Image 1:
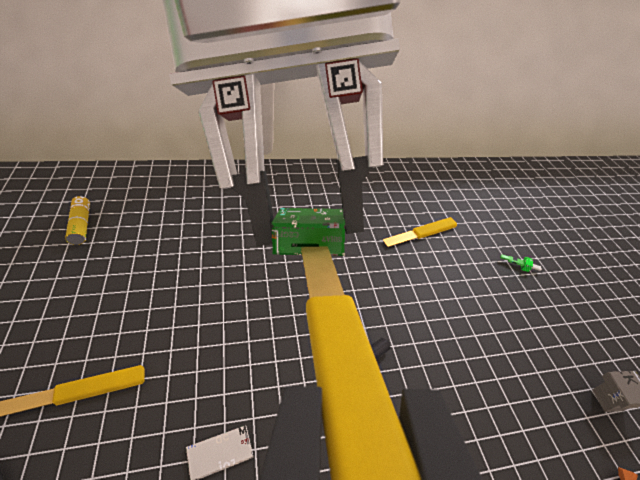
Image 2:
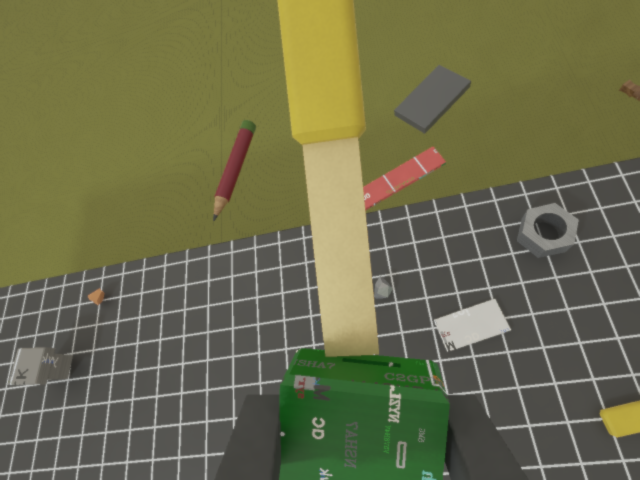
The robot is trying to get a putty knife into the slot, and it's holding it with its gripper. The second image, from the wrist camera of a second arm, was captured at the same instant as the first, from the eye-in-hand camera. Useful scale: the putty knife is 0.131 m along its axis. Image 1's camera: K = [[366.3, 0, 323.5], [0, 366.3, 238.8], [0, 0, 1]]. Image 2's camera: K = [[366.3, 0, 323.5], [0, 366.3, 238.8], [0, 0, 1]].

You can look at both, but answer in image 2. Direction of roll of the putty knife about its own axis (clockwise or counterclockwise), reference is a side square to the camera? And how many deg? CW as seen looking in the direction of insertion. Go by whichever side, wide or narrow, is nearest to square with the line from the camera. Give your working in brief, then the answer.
Across its leading end, its midline runs from [325, 356] to [379, 354]
Square to the camera, that would run from [325, 357] to [379, 352]
So it's rolled about 7° clockwise
Answer: clockwise, 7 degrees
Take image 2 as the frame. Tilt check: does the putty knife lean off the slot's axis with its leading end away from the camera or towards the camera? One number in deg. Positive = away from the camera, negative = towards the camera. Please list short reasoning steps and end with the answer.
If it were straight, the putty knife would be seen about 63° from end-on
It's seen about 69° from end-on
Its rear end leans 69 - 63 = 6° away from the camera, so its leading end points towards the camera
Answer: -6
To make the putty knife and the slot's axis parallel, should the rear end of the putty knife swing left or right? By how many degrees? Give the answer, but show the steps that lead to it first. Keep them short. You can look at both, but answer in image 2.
Leading end at [352, 355]
50 mm back along its center line: [331, 158]
If it were straight, that would be at [360, 155]
The difference has a component of 29.6 px left
At about 4.15 px/mm, that's 29.6 / 4.15 = 7.1 mm
Its rear end leans asin(7.1 / 50) = 8° that way, so its leading end points right
Answer: right, 8 degrees
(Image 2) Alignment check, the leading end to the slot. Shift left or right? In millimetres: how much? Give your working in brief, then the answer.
Leading end at [352, 355], slot at [371, 362]
Gap along the axis ≈ 1.2 mm
Pushed straight in, it lands at [352, 359]
Its miss has a component of 19.5 px left
Scale that way ≈ 3.95 px/mm
Offset = 19.5 / 3.95 = 4.9 mm
Answer: right, 4.9 mm
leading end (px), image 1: [314, 247]
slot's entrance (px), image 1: [304, 245]
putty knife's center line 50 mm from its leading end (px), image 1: [327, 298]
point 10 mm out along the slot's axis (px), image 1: [303, 251]
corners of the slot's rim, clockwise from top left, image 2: [342, 357], [400, 363], [400, 367], [342, 361]
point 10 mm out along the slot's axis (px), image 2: [373, 325]
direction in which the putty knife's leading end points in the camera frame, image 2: [0.10, 0.99, 0.06]
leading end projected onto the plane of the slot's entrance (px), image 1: [314, 246]
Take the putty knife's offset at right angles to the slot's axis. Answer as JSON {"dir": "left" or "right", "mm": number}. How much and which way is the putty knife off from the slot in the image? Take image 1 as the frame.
{"dir": "right", "mm": 5.0}
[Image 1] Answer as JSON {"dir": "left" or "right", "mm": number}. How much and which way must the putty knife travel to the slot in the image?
{"dir": "left", "mm": 5.0}
